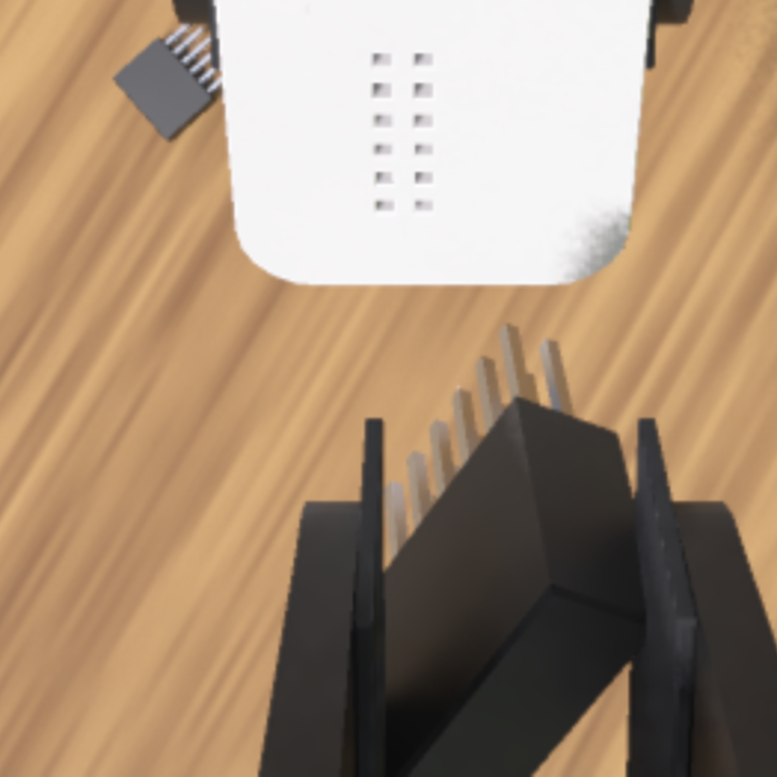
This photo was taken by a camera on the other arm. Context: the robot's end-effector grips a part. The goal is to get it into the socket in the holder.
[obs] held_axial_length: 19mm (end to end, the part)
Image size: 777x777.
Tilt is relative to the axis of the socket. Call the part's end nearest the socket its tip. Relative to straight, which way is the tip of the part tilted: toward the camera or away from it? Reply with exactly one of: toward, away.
away

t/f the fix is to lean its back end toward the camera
false

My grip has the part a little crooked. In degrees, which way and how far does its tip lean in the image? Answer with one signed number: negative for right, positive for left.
5.5°

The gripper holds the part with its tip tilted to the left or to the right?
The tip is tilted to the left.

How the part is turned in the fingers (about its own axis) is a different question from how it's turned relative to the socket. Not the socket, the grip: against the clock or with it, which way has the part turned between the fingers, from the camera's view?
with

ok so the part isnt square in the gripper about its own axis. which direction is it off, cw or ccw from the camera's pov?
cw

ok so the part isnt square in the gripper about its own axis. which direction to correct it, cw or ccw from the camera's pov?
ccw

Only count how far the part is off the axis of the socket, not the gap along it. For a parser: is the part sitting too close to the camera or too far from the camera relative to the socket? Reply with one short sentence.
It is too far from the camera.

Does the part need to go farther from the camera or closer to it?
Closer to the camera, by 2 mm.

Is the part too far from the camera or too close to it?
Too far from the camera, by 2 mm.

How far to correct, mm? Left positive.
4 mm

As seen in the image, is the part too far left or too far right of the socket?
Too far right

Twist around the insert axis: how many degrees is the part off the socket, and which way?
30.0°, clockwise
